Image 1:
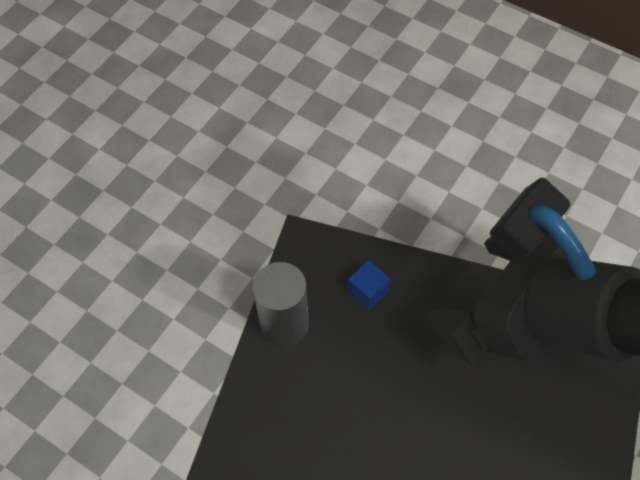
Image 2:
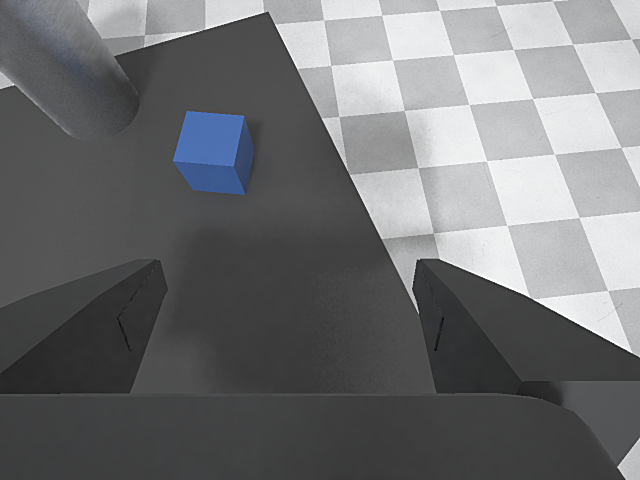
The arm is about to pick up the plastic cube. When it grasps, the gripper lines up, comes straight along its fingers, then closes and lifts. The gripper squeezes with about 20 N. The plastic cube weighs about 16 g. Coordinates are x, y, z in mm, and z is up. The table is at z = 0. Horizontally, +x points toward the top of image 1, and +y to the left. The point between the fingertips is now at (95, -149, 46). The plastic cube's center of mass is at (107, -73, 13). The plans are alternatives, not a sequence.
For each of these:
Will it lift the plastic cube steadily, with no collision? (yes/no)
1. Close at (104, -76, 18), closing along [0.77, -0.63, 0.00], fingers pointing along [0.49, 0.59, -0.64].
yes
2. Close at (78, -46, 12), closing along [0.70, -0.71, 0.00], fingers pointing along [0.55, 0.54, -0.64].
no
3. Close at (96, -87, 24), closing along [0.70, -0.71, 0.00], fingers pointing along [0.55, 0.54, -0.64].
no
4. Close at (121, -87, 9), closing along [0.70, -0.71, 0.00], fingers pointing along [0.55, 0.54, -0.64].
yes
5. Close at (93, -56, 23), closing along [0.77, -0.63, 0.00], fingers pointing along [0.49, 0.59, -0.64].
yes
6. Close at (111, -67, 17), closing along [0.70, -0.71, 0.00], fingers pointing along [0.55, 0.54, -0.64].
yes
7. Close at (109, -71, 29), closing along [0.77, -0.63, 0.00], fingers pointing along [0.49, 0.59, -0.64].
yes
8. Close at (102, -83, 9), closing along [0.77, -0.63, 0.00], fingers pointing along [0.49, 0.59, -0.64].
yes
